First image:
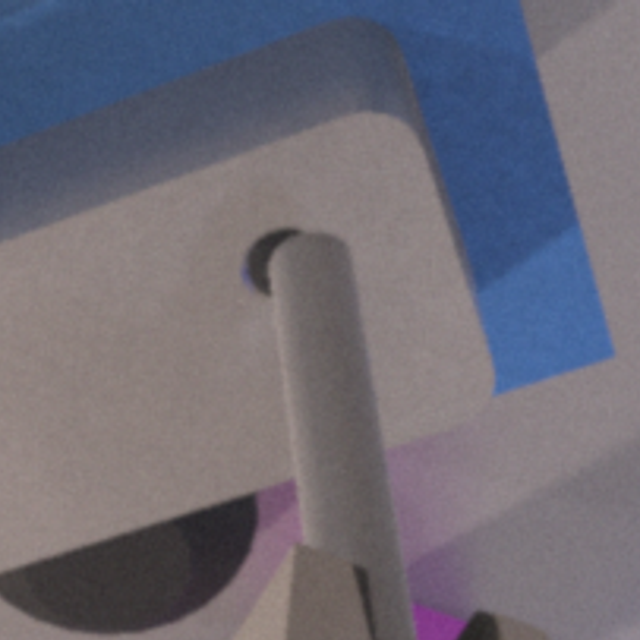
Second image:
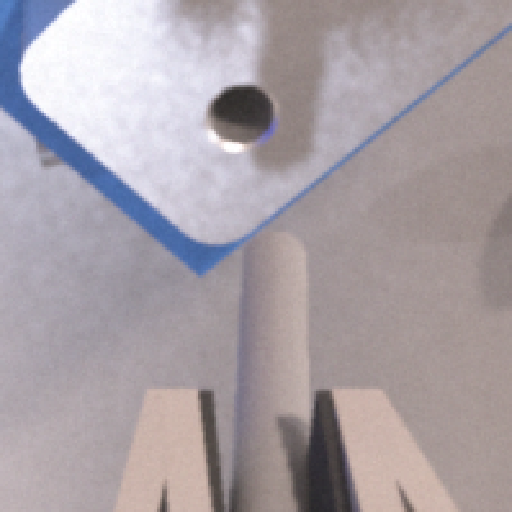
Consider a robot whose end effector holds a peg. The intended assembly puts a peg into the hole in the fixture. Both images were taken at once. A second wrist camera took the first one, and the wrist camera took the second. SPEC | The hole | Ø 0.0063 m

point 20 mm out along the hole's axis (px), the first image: (302, 415)
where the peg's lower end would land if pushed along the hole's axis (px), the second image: (262, 184)
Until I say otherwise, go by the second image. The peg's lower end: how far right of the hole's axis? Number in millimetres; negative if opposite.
1
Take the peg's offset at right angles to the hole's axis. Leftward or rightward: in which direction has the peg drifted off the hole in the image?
Rightward
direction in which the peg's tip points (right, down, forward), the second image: [0.11, -0.60, 0.79]
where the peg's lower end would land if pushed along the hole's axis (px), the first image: (300, 176)
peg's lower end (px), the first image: (311, 265)
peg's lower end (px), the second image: (274, 260)
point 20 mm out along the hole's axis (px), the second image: (259, 237)
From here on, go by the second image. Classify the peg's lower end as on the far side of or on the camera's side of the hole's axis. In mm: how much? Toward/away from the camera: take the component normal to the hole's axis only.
8 mm to the far side
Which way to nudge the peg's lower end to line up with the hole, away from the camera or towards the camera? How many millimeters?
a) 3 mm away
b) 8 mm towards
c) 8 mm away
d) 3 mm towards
b
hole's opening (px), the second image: (241, 117)
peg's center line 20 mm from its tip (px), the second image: (271, 371)
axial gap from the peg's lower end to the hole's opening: 13 mm
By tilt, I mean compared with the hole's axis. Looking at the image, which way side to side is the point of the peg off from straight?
Right
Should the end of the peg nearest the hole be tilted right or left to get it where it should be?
left
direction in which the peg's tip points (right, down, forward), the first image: [-0.05, -0.81, 0.58]
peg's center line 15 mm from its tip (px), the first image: (333, 414)
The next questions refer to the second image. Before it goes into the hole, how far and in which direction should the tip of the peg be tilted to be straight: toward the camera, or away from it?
9° toward the camera
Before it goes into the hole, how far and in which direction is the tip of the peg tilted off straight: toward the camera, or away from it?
9° away from the camera
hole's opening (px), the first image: (287, 268)
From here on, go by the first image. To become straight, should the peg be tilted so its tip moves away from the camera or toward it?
It should be tilted so its tip moves away from the camera.
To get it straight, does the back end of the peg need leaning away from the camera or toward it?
Toward the camera
